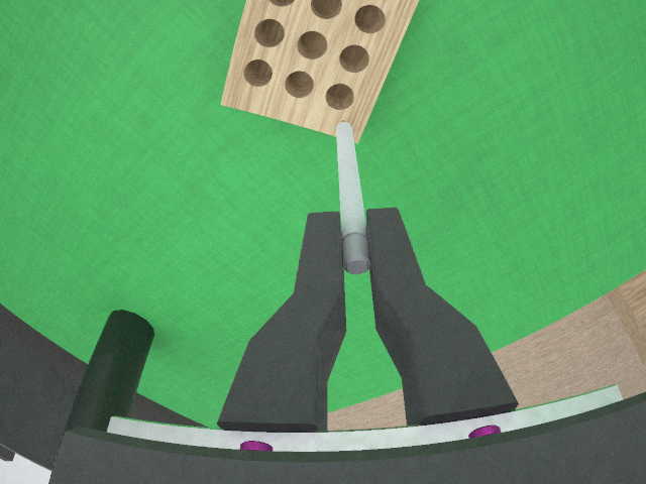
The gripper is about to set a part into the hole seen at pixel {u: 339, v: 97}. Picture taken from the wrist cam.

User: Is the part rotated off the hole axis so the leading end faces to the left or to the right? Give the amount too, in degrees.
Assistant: 0°

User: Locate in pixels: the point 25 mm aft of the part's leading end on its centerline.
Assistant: (345, 142)

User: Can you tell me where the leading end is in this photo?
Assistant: (343, 120)

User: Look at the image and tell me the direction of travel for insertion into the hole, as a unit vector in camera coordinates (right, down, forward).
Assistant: [0.01, -0.65, 0.76]

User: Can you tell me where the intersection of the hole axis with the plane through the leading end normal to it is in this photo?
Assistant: (339, 97)

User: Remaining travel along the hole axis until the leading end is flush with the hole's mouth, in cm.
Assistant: 0.03 cm

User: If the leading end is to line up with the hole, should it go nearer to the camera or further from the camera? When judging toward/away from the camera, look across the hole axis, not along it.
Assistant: Nearer

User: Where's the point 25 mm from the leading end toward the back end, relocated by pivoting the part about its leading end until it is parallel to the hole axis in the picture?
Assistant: (345, 142)
